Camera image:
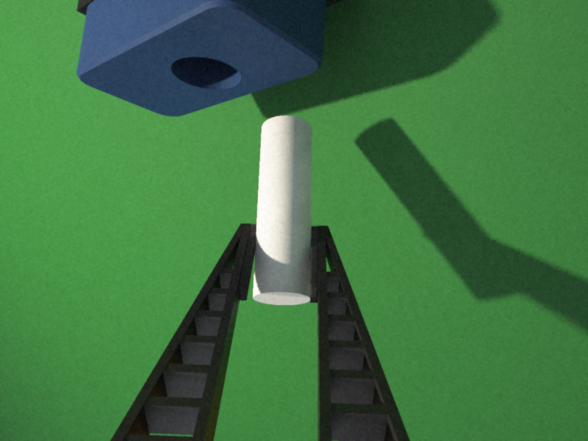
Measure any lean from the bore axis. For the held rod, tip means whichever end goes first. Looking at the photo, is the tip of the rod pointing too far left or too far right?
It's pointing too far left.
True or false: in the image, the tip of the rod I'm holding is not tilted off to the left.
False
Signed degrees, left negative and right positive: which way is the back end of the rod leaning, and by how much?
+2°
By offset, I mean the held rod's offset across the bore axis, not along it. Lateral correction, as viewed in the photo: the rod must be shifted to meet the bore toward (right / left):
Left
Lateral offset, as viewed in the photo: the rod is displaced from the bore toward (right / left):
Right
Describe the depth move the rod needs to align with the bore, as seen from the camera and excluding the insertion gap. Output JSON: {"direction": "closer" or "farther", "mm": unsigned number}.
{"direction": "closer", "mm": 15.3}
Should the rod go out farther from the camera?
No
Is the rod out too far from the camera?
Yes
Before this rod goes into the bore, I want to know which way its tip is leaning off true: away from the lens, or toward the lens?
Away from the lens
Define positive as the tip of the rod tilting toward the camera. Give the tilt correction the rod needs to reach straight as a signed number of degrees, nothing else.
11
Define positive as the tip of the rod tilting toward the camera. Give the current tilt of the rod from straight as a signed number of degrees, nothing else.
-11
